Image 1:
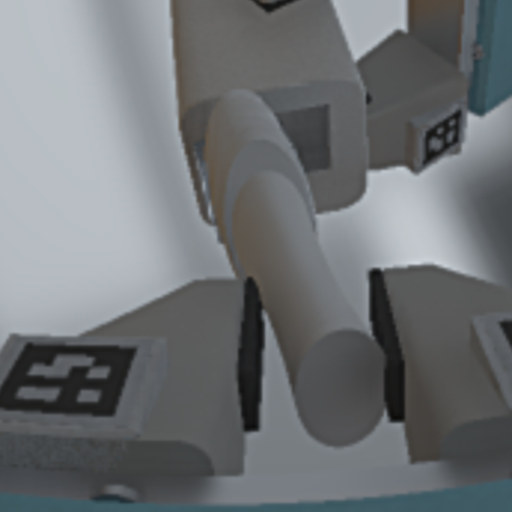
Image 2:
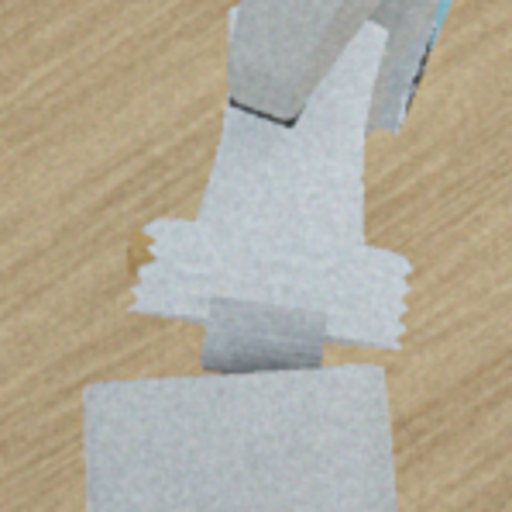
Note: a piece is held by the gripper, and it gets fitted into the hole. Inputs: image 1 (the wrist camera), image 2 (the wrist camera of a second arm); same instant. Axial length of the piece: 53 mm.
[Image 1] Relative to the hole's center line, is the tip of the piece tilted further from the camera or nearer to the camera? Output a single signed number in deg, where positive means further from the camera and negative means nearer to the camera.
12
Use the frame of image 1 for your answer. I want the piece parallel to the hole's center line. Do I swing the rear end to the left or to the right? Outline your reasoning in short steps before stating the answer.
Tip at (243,166)
50 mm back along its center line: (336,377)
If it were straight, that would be at (291,430)
The difference has a component of 56.0 px to the right
At about 7.84 px/mm, that's 56.0 / 7.84 = 7.1 mm
Its rear end leans asin(7.1 / 50) = 8° that way, so its tip points to the left
Final answer: left
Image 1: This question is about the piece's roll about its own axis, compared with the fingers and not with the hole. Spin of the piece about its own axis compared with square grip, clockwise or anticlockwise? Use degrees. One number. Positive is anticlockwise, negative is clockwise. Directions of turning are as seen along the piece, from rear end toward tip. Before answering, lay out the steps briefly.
Across its tip, its midline runs from (202,176) to (283,155)
Square in the fingers, that would run from (202,174) to (283,157)
So it's rolled about 3° anticlockwise
Final answer: 3
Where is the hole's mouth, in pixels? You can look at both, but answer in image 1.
(283,147)
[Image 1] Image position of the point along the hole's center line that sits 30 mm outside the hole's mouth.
(315,286)
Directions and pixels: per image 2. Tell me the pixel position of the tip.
(258,379)
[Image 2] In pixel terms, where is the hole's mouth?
(261,390)
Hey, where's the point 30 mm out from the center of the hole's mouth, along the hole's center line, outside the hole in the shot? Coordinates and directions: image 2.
(245,173)
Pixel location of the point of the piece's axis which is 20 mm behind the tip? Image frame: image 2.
(279,237)
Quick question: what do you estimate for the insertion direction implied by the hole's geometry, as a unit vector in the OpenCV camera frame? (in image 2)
[0.06, 0.92, -0.38]
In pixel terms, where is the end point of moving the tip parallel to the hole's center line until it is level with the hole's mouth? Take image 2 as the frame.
(259,398)
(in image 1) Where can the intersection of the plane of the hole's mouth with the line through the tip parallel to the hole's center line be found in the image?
(241,155)
